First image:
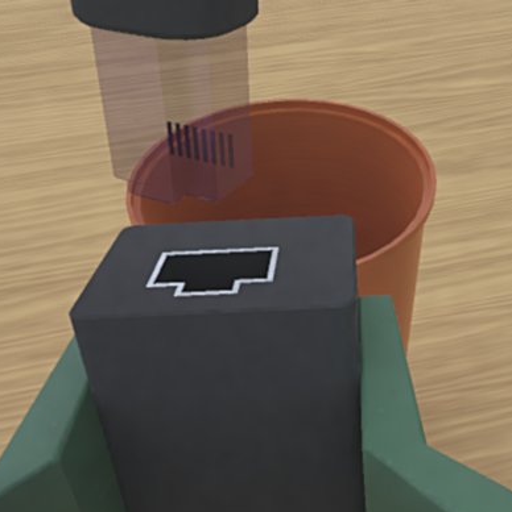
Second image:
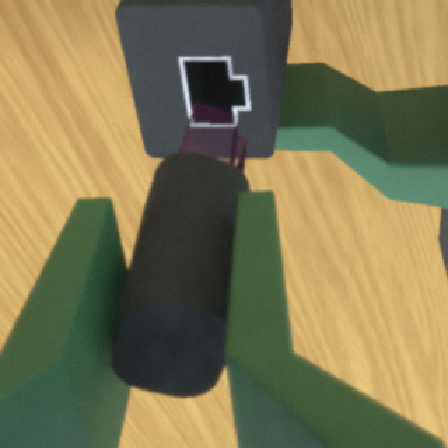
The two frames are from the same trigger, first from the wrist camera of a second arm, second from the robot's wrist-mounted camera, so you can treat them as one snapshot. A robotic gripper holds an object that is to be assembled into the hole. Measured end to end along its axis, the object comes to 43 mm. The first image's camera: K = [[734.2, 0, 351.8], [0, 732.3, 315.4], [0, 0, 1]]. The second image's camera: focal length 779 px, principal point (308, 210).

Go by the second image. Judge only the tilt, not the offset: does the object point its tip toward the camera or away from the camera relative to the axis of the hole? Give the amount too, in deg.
Away, 6°

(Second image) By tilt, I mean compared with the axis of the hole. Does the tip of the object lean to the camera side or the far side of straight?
It leans to the far side, by 6°.

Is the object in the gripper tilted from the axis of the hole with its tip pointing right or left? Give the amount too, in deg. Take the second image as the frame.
Left, 3°

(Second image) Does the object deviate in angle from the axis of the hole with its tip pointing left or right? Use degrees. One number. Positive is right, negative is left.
-3

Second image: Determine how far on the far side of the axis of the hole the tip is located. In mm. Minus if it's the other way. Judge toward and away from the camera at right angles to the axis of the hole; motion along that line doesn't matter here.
1.0

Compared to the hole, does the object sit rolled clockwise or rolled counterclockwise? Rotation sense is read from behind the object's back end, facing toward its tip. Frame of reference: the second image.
Clockwise
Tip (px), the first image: (184, 177)
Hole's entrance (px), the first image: (215, 266)
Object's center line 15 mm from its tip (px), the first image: (168, 18)
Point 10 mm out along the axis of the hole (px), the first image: (200, 177)
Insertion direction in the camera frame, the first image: [0.05, 0.86, 0.51]
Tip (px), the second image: (206, 139)
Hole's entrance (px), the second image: (209, 93)
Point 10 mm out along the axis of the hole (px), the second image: (199, 130)
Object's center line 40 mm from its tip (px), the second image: (175, 335)
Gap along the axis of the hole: 10.4 mm
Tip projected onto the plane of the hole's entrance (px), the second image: (216, 100)
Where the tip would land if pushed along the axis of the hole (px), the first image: (200, 271)
